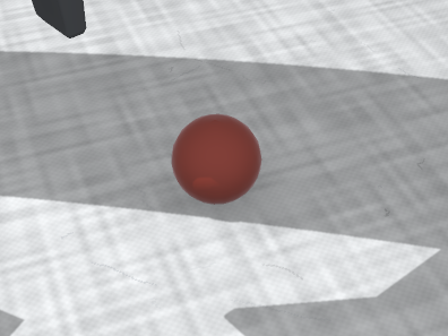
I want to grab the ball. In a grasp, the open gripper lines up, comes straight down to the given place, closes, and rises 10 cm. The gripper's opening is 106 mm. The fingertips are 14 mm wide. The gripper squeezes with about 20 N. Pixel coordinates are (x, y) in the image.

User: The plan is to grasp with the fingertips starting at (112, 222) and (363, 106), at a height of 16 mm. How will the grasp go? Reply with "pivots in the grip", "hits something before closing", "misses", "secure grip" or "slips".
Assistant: secure grip
